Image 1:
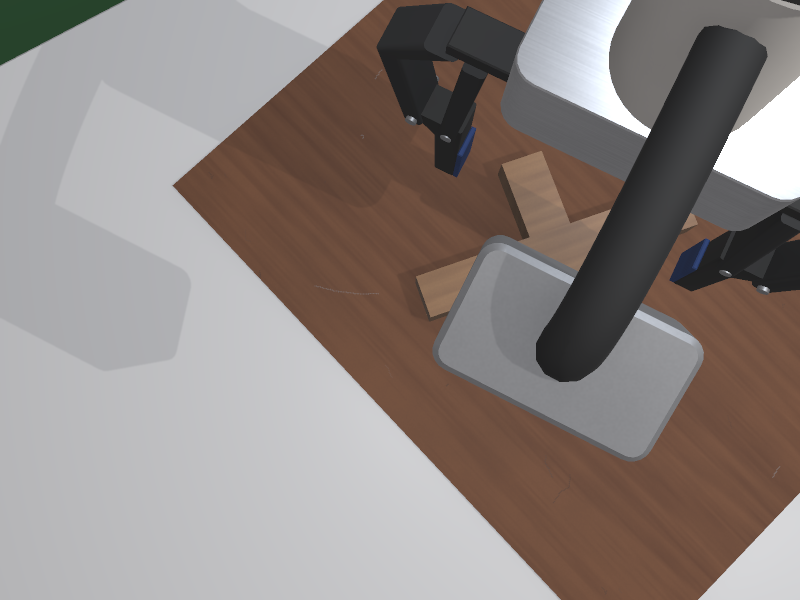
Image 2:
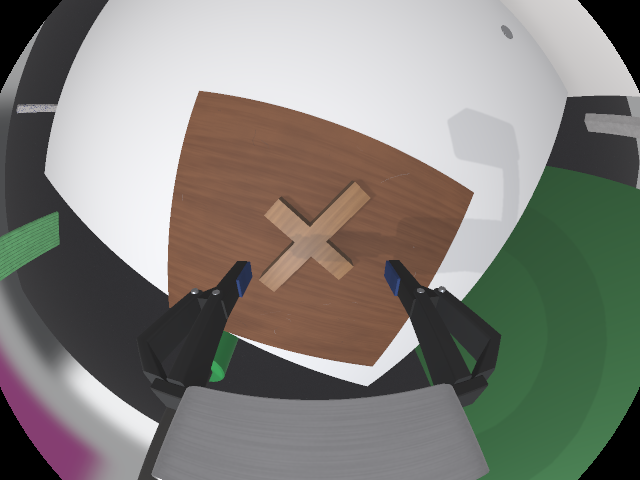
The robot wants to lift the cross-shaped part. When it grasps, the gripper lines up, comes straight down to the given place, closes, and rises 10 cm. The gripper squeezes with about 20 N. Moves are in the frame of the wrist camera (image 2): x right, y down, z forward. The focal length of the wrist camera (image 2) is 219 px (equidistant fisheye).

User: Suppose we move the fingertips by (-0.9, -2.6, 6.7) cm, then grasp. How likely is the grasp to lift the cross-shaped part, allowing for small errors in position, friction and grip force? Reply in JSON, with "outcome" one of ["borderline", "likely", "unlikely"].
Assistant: {"outcome": "likely"}

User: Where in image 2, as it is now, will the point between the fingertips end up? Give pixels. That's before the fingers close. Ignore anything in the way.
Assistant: (309, 236)

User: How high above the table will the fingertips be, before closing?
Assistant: 0.9 cm
